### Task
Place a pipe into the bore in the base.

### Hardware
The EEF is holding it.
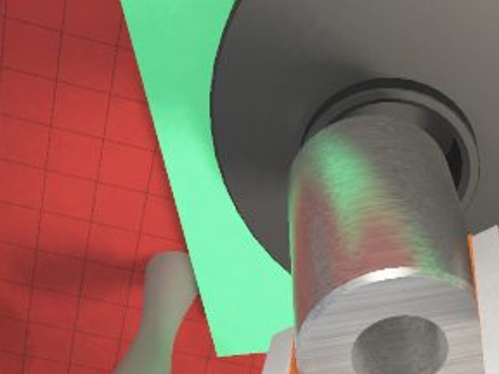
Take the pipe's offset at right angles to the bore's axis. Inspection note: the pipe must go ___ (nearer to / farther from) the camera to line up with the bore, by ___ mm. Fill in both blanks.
Farther from, 9.0 mm
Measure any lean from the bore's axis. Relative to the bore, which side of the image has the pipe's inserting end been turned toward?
Left
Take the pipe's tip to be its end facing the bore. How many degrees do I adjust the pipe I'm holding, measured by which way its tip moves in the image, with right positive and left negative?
6°
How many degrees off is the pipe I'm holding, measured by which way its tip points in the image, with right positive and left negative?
-6°
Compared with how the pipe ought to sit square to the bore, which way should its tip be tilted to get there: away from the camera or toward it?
Away from the camera
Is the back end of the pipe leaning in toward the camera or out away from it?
away
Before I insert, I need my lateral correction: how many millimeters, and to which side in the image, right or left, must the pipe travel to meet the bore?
5.1 mm, right
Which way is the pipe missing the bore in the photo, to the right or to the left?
It's missing it to the left.
